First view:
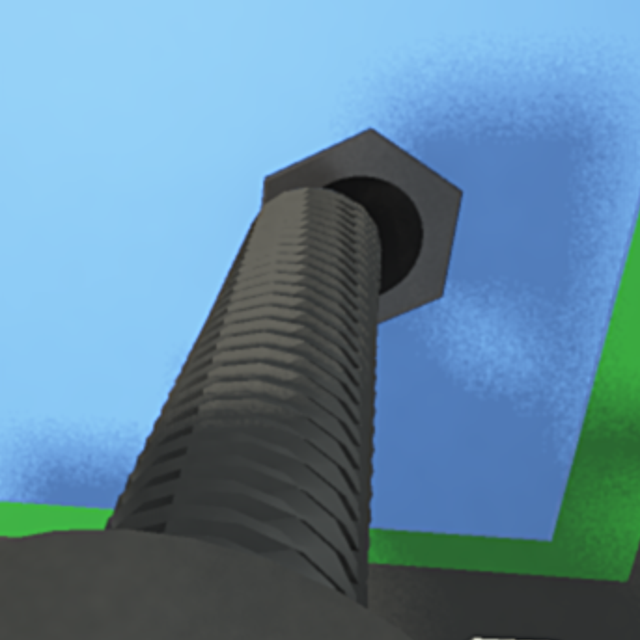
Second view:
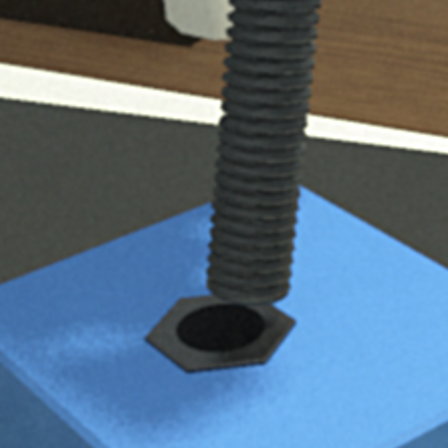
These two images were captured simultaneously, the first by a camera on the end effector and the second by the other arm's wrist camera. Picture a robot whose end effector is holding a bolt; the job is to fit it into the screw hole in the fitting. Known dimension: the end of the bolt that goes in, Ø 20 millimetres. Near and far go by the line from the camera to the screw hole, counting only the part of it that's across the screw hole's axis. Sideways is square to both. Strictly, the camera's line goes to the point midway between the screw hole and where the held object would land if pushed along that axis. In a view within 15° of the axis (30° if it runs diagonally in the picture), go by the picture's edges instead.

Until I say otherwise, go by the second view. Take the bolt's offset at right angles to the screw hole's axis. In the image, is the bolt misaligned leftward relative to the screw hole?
No

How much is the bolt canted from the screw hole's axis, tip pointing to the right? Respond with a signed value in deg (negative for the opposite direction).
-10

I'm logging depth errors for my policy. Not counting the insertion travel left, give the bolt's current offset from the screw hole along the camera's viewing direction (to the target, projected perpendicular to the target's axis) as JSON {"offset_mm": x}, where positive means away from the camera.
{"offset_mm": 3.8}

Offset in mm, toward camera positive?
-3.8 mm

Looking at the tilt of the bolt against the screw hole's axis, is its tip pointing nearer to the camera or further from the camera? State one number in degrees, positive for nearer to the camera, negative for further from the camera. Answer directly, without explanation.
8

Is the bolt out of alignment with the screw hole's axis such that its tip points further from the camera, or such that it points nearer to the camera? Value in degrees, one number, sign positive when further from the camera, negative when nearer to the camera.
-8
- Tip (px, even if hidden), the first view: (312, 249)
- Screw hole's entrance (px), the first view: (356, 240)
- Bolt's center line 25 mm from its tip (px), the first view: (295, 314)
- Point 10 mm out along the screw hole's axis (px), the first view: (368, 261)
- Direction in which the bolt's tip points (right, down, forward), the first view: [0.25, -0.35, 0.90]
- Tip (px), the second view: (247, 289)
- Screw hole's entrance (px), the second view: (220, 327)
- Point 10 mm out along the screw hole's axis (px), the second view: (216, 290)
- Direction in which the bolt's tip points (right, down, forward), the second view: [-0.11, 0.88, 0.45]
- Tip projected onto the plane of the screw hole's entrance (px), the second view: (249, 315)
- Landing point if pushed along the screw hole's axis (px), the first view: (305, 234)

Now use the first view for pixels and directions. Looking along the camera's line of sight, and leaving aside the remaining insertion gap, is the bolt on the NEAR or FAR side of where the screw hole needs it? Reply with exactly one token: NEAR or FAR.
NEAR

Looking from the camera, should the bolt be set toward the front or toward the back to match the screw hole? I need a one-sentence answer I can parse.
It should be set toward the back.
